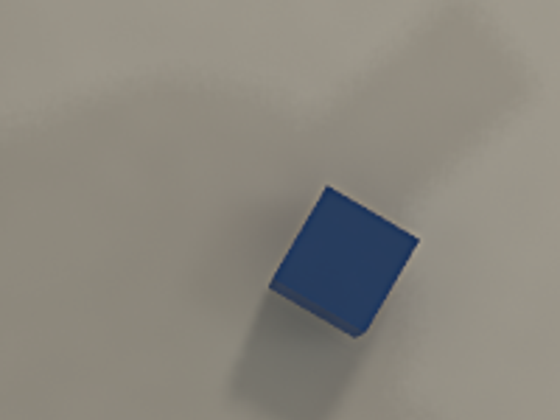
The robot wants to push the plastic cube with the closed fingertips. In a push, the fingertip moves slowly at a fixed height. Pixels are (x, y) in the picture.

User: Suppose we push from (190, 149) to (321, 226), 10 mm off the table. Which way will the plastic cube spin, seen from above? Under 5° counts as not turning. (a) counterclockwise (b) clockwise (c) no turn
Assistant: b

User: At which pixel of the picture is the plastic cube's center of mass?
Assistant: (341, 264)
